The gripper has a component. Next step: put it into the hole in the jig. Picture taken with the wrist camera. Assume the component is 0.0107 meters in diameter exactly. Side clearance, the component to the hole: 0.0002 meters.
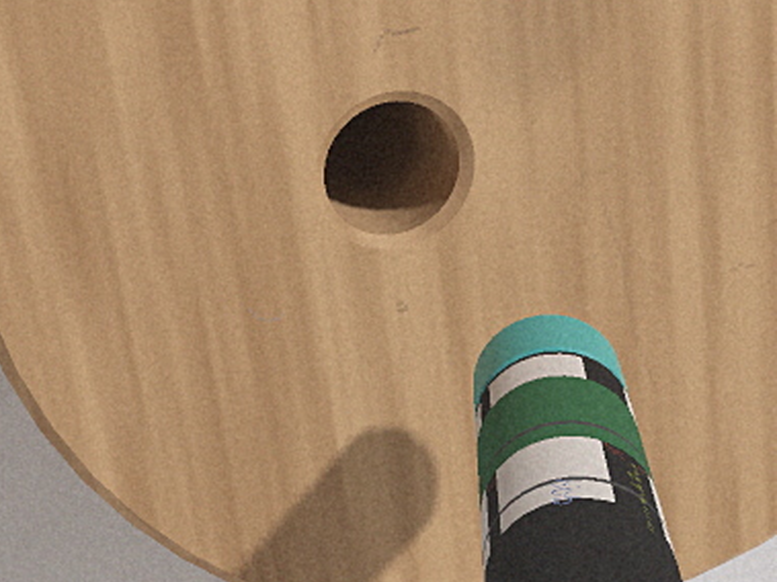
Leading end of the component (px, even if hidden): [545, 376]
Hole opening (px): [394, 171]
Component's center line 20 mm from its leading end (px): [562, 478]
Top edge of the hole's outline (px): [401, 103]
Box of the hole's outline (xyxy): [326, 103, 462, 237]
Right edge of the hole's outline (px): [462, 171]
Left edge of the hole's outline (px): [326, 171]
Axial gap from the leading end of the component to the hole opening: 13.8 mm
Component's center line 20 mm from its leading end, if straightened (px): [642, 478]
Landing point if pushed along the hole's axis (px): [492, 321]

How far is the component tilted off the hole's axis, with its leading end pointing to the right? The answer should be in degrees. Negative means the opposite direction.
+14.8

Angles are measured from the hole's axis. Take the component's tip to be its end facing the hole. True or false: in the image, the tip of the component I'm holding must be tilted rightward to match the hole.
False

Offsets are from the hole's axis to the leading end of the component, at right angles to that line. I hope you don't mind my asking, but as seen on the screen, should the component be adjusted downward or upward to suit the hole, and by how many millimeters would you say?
Upward, 12.9 mm

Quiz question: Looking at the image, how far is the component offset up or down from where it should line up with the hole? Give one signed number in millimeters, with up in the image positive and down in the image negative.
-12.9 mm

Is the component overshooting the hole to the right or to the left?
right
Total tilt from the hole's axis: 14.8°
